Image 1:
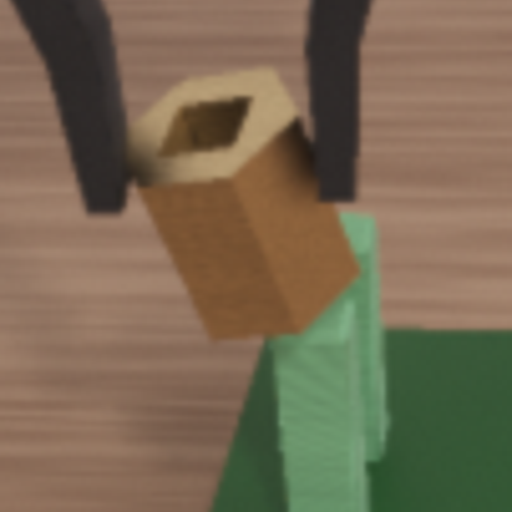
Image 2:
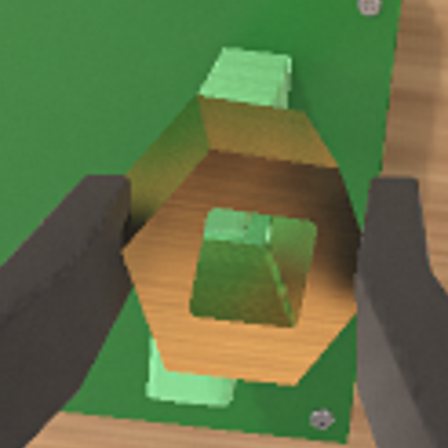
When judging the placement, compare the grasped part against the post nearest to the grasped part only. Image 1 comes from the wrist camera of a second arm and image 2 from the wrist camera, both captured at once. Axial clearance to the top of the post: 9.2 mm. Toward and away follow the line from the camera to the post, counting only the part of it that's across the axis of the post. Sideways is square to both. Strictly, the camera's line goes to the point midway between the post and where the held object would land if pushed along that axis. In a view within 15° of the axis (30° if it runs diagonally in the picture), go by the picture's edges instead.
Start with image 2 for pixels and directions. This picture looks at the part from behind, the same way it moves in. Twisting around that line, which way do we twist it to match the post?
Counterclockwise.

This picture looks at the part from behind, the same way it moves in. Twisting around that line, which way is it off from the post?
Clockwise.

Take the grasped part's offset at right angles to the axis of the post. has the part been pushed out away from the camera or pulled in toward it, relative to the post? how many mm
pulled in toward the camera, 5.9 mm

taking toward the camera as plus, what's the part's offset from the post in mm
+5.9 mm

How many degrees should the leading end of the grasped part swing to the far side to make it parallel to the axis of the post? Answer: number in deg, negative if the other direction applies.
-13

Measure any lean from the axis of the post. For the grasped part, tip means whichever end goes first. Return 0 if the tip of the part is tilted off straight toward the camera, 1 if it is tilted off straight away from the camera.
1

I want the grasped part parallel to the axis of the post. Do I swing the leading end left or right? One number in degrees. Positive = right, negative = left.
10

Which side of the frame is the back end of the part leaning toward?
Right
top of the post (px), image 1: [313, 314]
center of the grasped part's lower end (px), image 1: [275, 282]
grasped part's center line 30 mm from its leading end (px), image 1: [210, 138]
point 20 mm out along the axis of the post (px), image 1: [304, 210]
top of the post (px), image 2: [205, 194]
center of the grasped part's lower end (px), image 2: [231, 194]
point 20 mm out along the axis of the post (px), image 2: [178, 256]
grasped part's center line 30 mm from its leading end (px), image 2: [251, 262]
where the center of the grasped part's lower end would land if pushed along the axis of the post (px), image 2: [241, 168]
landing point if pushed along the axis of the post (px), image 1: [279, 329]

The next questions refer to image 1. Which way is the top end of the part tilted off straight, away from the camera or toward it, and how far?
Toward the camera, 7 degrees

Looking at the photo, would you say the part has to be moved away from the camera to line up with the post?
Yes
